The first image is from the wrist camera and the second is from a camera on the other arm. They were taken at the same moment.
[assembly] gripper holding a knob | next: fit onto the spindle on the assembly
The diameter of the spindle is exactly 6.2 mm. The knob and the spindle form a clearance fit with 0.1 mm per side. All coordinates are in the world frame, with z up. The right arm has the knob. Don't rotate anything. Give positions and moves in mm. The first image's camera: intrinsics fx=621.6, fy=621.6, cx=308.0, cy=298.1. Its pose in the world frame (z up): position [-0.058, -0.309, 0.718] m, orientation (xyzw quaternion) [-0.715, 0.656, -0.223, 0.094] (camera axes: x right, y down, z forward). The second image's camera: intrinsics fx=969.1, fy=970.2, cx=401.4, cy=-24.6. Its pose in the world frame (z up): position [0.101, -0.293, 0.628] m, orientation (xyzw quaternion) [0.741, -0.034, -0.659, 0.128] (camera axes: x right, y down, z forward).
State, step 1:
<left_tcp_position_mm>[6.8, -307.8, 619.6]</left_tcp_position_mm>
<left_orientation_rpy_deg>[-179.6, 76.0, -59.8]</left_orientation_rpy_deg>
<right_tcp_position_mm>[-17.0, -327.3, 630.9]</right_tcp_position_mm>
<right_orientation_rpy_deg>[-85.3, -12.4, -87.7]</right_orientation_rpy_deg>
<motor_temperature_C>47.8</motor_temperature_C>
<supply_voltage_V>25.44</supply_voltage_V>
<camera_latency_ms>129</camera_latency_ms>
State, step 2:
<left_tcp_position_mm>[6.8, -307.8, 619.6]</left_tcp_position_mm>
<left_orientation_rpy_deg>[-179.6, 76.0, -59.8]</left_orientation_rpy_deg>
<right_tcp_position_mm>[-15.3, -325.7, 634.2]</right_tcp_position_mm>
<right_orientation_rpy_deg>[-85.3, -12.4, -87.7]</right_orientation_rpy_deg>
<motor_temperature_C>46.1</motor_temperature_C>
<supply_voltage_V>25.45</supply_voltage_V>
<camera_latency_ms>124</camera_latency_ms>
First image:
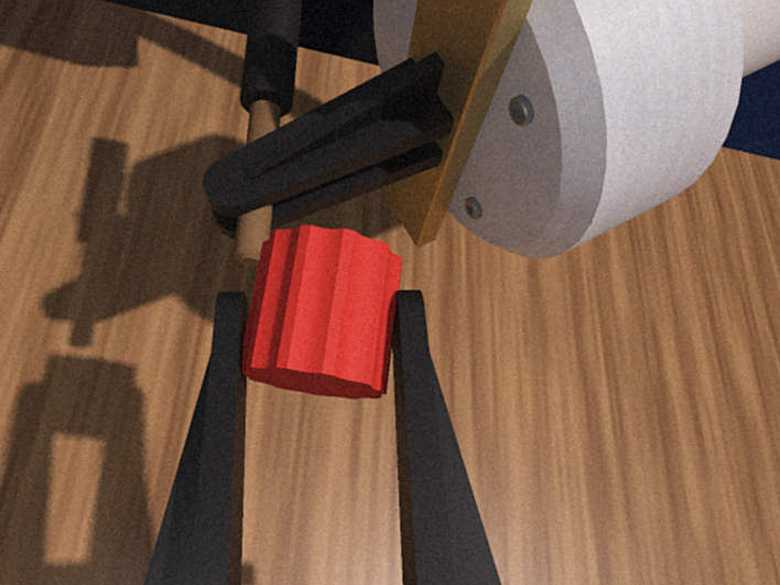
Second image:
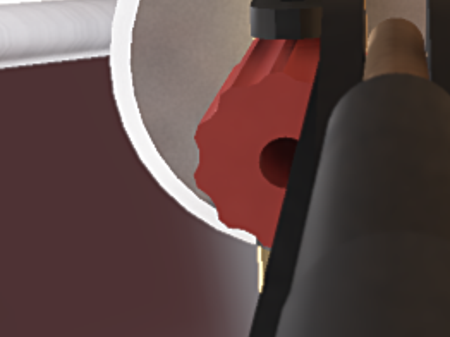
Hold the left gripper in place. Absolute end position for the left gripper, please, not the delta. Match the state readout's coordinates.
[6.8, -307.8, 619.6]

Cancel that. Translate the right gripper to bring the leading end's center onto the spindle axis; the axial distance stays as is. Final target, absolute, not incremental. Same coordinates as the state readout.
[-13.4, -313.9, 618.7]
